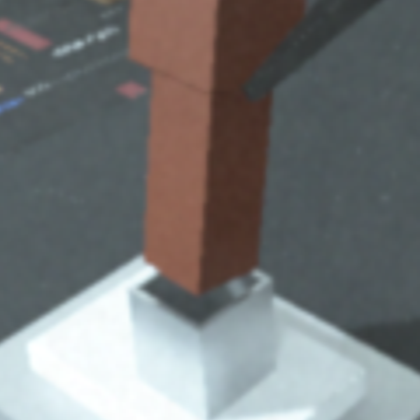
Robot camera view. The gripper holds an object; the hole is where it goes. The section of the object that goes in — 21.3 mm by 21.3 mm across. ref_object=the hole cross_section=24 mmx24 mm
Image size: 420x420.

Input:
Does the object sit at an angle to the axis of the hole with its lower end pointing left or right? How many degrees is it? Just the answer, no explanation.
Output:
7 degrees left

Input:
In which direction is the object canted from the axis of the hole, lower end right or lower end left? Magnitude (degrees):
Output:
7 degrees left

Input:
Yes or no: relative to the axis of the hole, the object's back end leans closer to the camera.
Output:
no

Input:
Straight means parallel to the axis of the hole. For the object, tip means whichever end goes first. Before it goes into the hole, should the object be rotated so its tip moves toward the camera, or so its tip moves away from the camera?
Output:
It should be rotated so its tip moves away from the camera.
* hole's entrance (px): x=199, y=283
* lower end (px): x=201, y=266
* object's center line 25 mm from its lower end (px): x=206, y=181
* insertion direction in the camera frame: [0.00, 0.86, 0.50]
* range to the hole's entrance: 32.0 cm
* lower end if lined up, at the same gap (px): x=198, y=266
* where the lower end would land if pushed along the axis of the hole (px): x=202, y=283
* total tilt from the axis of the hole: 10 degrees
